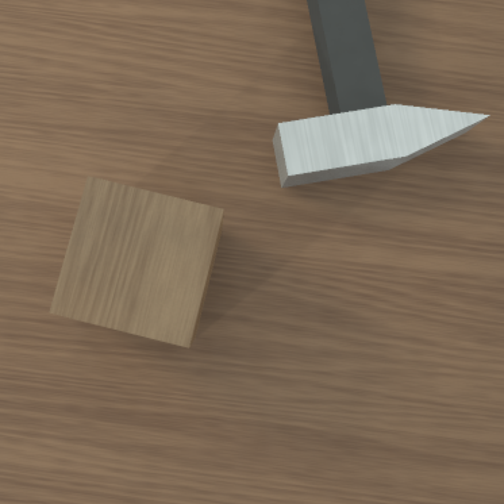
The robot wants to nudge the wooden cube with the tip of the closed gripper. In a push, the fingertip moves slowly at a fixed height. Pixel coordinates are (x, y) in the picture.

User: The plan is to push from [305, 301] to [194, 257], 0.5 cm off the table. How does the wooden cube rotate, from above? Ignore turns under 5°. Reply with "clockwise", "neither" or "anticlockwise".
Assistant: anticlockwise
